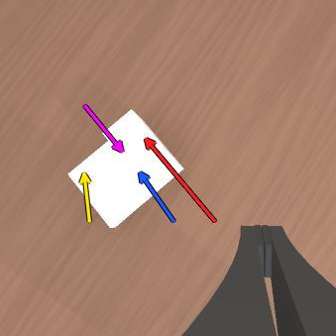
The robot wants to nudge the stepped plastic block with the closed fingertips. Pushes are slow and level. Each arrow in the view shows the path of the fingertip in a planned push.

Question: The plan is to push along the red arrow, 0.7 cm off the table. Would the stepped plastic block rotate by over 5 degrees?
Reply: Yes.
